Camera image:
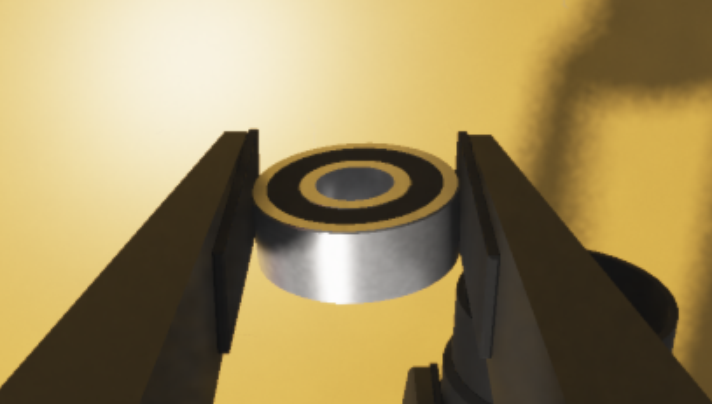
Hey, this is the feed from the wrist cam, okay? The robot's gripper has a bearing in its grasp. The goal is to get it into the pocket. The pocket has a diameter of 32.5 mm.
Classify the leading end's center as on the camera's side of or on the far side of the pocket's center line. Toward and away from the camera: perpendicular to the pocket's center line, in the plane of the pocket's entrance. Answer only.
camera's side
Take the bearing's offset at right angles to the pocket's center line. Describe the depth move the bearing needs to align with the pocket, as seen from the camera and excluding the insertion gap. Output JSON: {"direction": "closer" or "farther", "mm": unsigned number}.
{"direction": "farther", "mm": 5.1}
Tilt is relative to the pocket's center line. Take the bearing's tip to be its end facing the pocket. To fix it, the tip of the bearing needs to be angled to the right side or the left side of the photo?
It needs to be angled to the left side.
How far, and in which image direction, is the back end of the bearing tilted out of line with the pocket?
4° to the left
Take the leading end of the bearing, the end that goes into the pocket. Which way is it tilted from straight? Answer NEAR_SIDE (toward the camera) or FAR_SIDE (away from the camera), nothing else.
FAR_SIDE
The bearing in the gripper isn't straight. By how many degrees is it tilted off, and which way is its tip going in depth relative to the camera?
2°, tip away from the camera
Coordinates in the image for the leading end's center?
[358, 249]
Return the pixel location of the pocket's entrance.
[565, 295]
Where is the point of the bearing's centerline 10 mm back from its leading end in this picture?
[355, 191]
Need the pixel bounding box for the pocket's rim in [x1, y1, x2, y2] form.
[464, 248, 669, 351]
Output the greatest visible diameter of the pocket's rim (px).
207 px
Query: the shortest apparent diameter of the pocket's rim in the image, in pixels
100 px
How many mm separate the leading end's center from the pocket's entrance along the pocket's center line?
8.4 mm
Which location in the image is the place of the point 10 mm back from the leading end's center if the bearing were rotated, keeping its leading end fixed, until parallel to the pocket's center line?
[359, 191]
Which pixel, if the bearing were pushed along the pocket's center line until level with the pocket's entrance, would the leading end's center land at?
[357, 295]
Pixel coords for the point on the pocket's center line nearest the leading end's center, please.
[570, 249]
